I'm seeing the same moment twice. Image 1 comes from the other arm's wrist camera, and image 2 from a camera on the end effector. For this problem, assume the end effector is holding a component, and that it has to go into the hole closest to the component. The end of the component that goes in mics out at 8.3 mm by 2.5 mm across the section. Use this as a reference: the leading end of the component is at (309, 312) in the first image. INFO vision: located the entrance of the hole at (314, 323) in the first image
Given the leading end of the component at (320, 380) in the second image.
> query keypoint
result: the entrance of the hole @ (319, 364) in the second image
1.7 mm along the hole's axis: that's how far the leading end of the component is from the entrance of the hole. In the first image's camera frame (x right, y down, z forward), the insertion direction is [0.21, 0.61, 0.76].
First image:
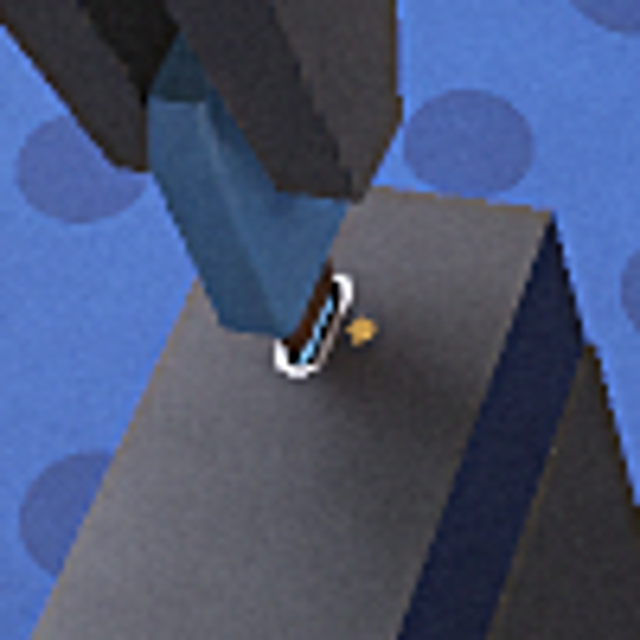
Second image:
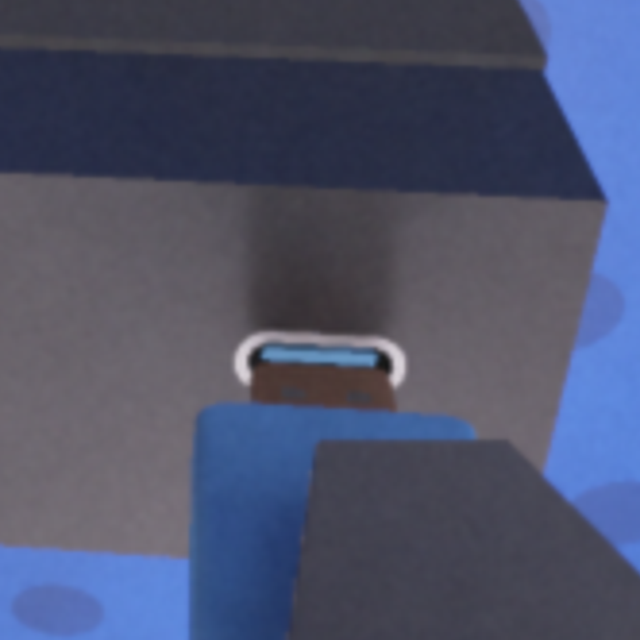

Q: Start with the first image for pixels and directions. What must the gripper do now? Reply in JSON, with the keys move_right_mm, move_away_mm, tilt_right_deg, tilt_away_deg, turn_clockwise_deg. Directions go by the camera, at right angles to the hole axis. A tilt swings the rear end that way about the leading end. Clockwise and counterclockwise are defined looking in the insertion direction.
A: {"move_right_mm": 0.0, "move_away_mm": 0.1, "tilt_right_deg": 0, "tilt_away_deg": 0, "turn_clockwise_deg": 0}
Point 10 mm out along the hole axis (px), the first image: (283, 249)
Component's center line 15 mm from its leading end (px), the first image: (262, 197)
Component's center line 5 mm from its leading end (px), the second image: (326, 431)
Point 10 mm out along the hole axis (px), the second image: (332, 466)
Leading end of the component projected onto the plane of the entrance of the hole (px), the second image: (318, 364)
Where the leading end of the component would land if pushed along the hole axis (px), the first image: (314, 324)
